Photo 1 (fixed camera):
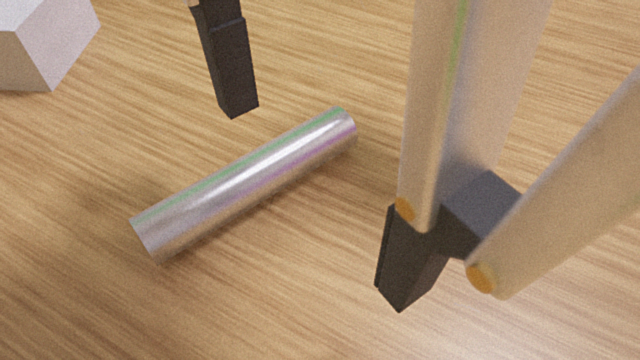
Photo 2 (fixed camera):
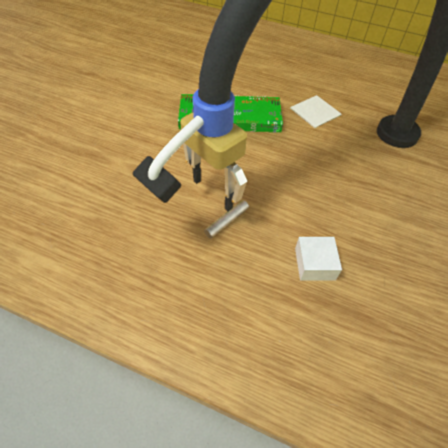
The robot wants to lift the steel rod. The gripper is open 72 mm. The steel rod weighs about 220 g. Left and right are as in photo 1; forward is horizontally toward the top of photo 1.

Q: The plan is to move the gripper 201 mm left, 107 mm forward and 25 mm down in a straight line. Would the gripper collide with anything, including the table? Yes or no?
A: Yes
